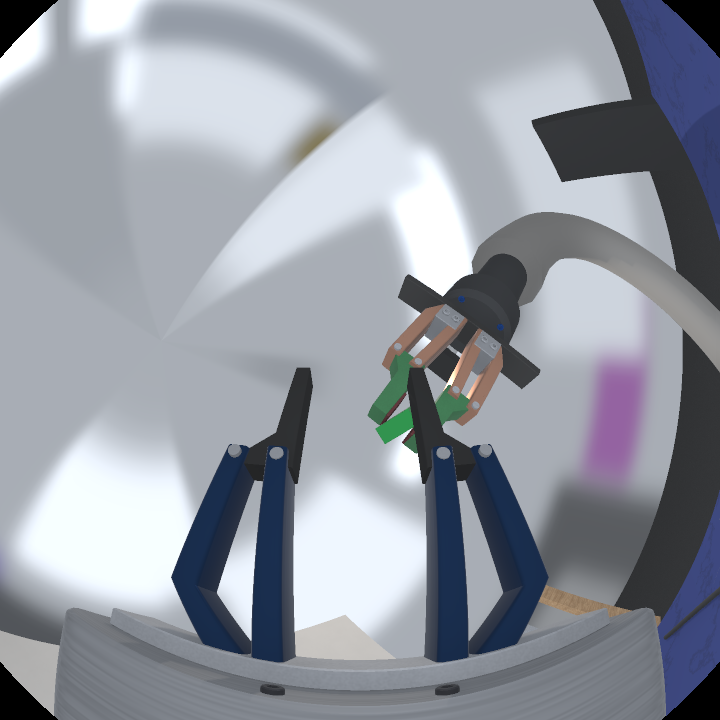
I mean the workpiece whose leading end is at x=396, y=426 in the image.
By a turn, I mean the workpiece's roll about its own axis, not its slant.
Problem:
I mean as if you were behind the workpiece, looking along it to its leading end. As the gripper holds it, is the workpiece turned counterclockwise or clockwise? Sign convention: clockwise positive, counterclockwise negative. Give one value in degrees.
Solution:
-20

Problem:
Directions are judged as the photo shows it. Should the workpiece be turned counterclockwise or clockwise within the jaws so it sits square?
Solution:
counterclockwise
